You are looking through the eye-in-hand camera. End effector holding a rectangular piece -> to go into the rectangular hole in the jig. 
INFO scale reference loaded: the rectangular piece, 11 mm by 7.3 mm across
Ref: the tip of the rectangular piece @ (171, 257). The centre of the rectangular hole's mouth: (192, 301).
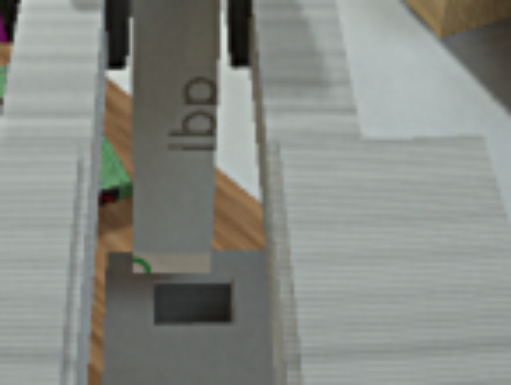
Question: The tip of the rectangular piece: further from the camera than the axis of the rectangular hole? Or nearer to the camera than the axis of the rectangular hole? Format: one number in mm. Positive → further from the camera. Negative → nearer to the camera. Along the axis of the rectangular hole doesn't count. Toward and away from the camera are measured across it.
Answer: 2.3
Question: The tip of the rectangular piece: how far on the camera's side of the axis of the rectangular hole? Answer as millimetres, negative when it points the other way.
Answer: -2.3
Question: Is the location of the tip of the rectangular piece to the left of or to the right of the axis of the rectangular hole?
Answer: Left
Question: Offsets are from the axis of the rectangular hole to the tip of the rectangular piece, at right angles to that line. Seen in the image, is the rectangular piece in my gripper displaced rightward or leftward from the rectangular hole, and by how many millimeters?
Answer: Leftward, 2.9 mm
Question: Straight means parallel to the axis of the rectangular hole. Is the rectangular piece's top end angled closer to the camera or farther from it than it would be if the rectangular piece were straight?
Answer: It's angled farther from the camera.
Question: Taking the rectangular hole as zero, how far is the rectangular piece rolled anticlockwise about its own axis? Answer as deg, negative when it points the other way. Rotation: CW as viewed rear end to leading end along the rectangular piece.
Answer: -1
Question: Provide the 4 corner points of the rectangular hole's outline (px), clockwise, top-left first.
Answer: (153, 282), (230, 280), (232, 320), (153, 322)
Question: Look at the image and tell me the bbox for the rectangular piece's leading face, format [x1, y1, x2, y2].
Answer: [132, 240, 211, 273]
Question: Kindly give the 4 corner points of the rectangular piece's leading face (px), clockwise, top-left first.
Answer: (134, 240), (209, 241), (211, 273), (132, 273)
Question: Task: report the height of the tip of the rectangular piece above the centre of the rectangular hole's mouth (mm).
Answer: 7.3
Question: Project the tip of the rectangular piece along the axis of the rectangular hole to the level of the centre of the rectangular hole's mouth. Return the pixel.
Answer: (172, 289)
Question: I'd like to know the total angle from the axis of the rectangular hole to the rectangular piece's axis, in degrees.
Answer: 9
